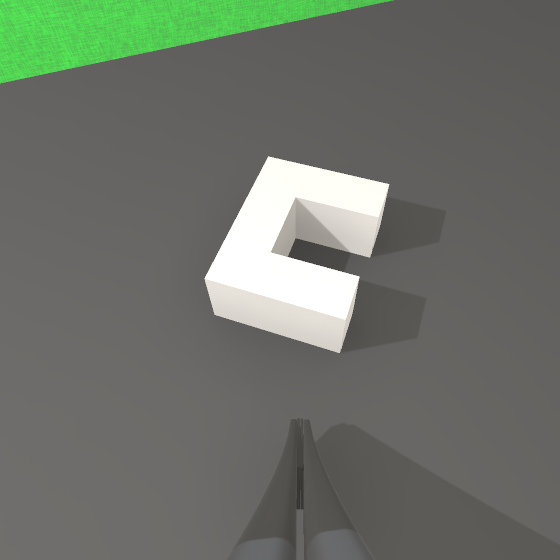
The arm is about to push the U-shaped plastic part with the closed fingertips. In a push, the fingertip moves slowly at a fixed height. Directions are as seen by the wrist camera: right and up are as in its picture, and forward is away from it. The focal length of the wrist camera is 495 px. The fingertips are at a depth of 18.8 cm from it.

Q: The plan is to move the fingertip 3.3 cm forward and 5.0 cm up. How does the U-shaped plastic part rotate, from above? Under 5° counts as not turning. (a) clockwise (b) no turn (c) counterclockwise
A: b

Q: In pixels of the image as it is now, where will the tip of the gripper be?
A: [296, 303]

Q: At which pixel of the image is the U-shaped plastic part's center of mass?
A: [293, 247]
